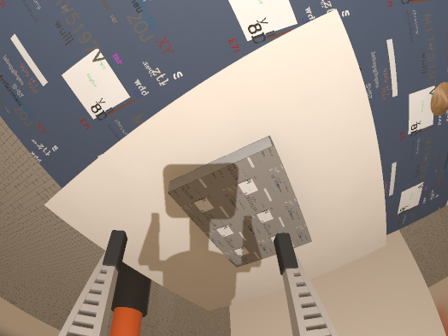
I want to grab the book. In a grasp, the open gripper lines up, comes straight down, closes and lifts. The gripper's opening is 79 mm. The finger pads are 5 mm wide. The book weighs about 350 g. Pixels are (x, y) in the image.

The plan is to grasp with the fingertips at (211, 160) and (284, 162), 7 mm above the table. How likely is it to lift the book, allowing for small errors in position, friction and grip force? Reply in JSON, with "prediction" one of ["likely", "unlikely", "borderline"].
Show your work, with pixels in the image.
Way in: clear.
The fingers overlap it by 13 mm from their tips.
They meet a corner or a slope.
That's too steep for friction to hold.
Answer: {"prediction": "unlikely"}
